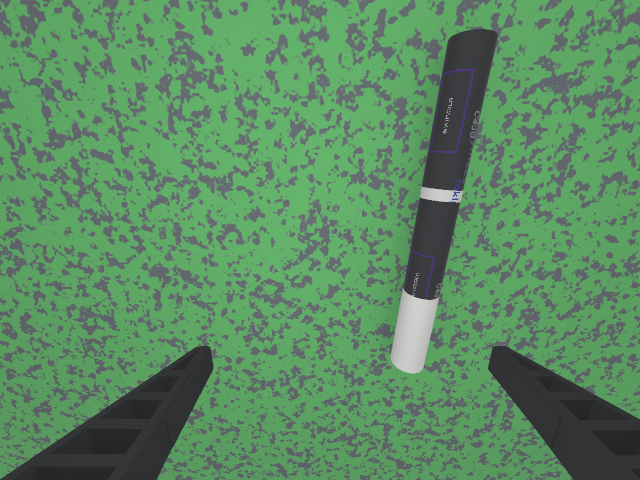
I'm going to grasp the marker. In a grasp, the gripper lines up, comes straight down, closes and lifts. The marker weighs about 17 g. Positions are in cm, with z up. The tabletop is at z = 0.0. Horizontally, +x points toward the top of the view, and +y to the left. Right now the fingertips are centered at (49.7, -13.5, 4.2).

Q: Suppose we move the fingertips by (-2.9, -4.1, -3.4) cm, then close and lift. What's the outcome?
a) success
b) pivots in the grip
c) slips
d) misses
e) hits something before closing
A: a

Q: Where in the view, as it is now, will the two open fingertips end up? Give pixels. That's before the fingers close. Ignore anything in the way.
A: (325, 357) and (520, 357)
